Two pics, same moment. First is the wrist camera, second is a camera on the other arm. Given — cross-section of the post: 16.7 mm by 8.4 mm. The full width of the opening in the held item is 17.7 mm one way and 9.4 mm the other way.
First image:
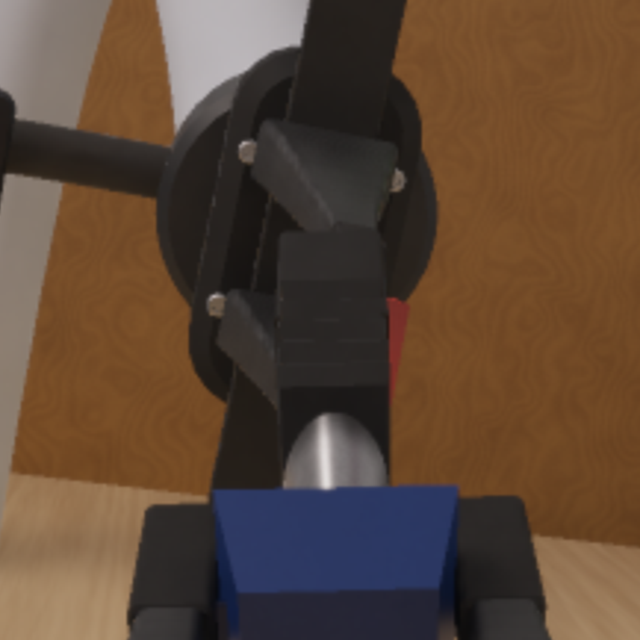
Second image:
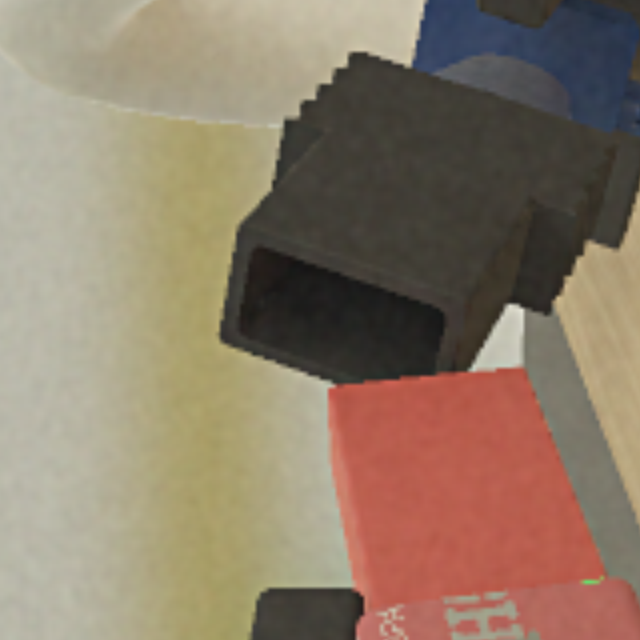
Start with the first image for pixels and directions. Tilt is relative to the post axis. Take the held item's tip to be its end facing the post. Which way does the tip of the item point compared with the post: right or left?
Right
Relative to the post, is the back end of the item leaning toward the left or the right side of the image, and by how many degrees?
Toward the left side, 5 degrees
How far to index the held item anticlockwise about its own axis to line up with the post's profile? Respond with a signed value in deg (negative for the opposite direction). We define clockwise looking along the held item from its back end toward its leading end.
-14
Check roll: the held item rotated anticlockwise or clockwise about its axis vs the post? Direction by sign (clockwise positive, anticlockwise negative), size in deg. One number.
-14
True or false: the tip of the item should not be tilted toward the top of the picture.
True
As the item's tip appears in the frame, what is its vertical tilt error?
Tip tilted up
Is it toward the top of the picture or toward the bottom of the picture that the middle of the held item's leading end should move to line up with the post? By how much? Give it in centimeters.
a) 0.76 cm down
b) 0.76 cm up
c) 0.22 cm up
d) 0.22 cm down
a
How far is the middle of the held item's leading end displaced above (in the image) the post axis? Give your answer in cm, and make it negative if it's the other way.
+0.76
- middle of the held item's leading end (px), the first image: [331, 304]
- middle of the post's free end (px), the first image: [367, 360]
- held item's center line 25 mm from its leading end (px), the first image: [334, 413]
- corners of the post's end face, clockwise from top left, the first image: [348, 291], [410, 303], [387, 429], [324, 418]
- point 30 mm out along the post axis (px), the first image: [405, 384]
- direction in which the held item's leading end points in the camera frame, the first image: [-0.02, -0.42, 0.91]
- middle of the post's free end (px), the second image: [428, 419]
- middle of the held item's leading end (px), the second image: [340, 323]
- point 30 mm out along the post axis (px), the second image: [382, 260]
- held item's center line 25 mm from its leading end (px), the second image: [430, 200]
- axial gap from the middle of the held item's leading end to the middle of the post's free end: 0.60 cm
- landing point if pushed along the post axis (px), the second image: [348, 357]
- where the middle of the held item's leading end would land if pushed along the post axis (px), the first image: [326, 302]
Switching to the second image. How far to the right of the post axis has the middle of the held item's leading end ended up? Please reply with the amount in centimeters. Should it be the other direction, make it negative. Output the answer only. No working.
-0.51
